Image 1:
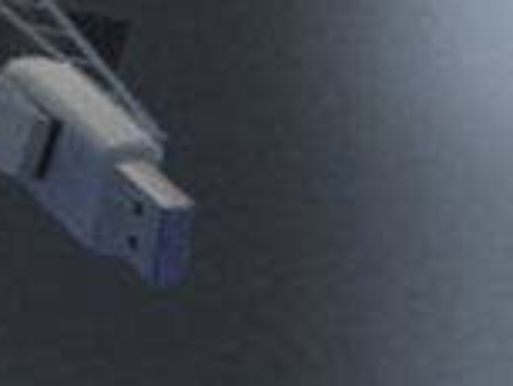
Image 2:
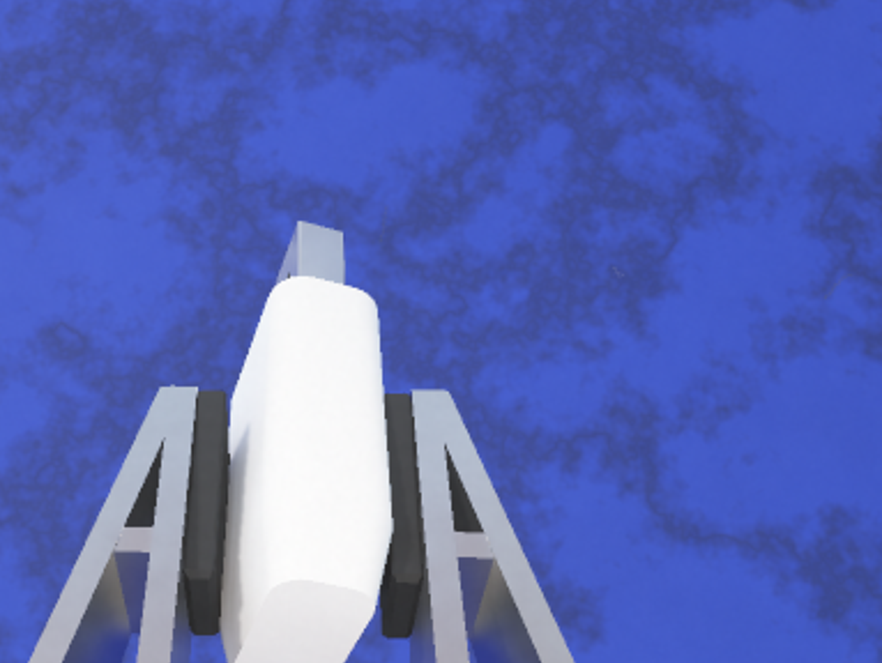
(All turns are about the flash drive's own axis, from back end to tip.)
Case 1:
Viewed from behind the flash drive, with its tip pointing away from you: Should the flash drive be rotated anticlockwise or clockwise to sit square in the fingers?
anticlockwise
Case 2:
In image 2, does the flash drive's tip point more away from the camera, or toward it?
away
